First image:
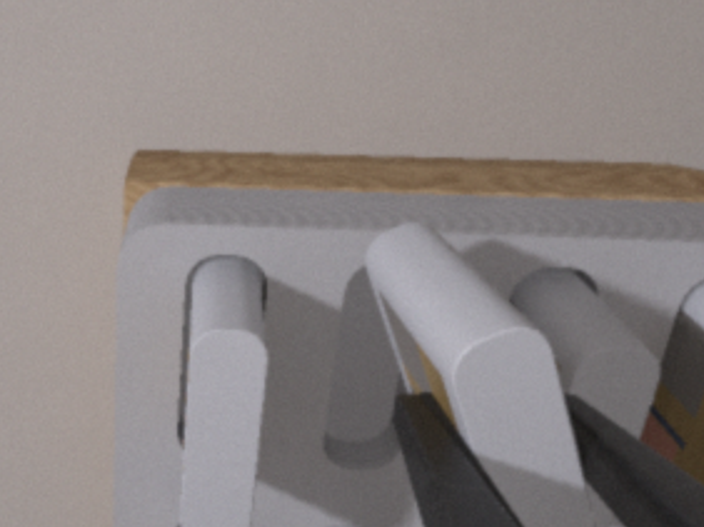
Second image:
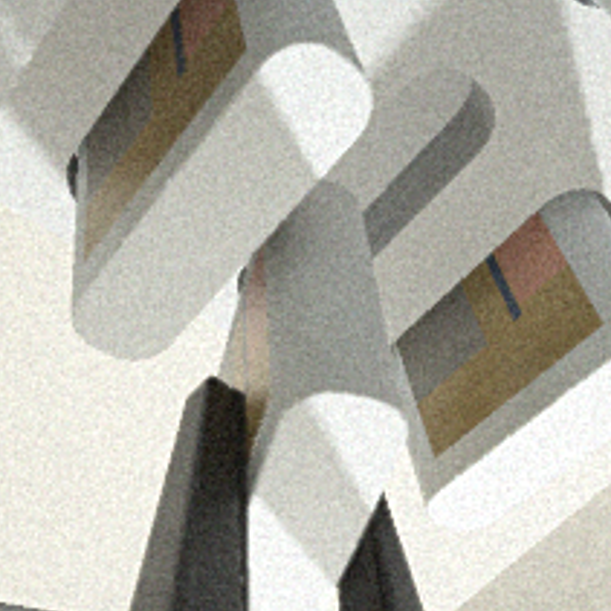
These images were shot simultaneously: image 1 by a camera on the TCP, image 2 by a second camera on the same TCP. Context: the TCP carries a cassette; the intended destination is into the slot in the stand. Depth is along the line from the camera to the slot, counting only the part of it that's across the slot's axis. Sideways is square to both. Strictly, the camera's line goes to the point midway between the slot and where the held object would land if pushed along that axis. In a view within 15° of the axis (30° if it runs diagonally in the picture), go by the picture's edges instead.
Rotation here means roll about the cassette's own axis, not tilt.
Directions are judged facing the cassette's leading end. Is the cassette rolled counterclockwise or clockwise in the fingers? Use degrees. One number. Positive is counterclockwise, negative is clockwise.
-25

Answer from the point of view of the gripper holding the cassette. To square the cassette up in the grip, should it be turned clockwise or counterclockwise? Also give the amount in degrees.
clockwise, 25°
